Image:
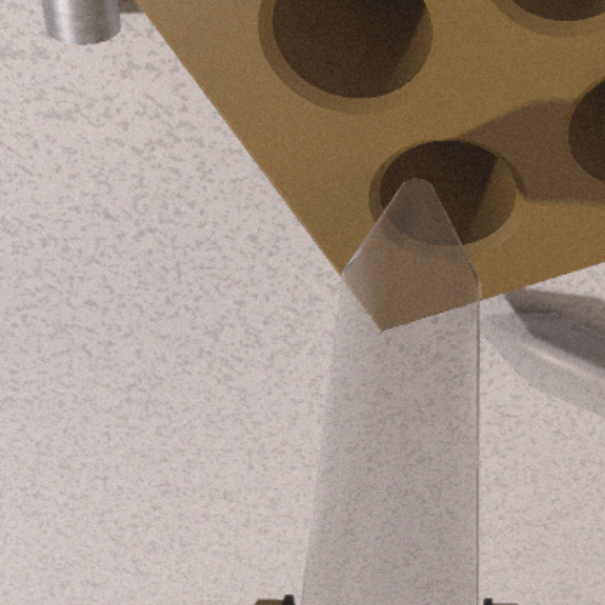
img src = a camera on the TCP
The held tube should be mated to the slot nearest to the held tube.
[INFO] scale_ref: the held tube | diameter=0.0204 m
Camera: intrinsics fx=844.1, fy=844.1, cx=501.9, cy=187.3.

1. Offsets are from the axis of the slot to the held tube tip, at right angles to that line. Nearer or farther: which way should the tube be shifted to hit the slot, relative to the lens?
Farther

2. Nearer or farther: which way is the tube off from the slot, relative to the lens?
Nearer

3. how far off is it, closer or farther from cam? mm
closer, 10.0 mm

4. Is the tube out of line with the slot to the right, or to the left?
left

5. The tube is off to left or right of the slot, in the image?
Left

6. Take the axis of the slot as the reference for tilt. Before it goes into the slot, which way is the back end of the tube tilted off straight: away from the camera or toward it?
The back end is tilted 12° away from the camera.

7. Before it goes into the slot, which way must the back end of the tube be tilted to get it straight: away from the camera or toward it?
The back end must be tilted 12° toward the camera.
